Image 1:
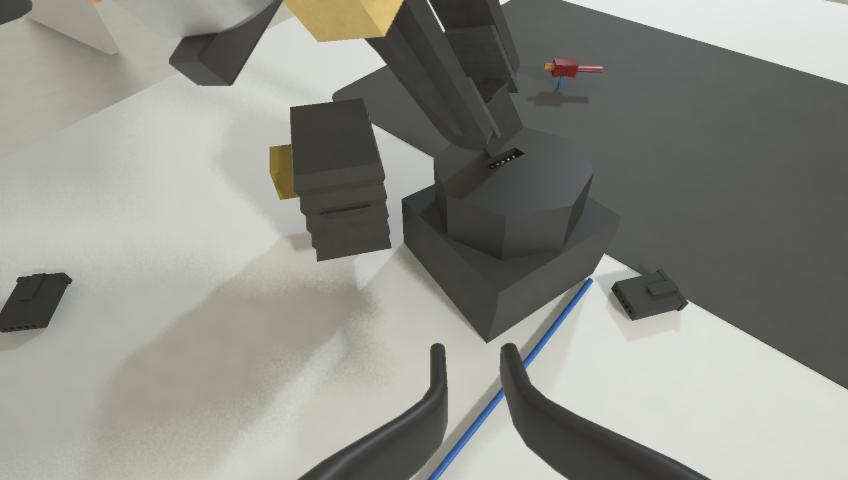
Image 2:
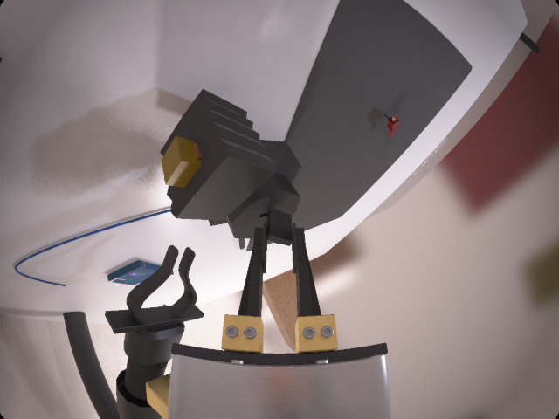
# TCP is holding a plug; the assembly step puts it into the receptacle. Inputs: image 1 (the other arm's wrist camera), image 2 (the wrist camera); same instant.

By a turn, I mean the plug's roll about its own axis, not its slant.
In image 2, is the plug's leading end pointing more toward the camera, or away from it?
away
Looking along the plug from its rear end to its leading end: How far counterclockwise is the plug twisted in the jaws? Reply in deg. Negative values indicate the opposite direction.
-28
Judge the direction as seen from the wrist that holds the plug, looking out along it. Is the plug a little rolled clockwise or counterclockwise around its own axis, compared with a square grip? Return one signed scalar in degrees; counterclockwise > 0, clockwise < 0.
-28
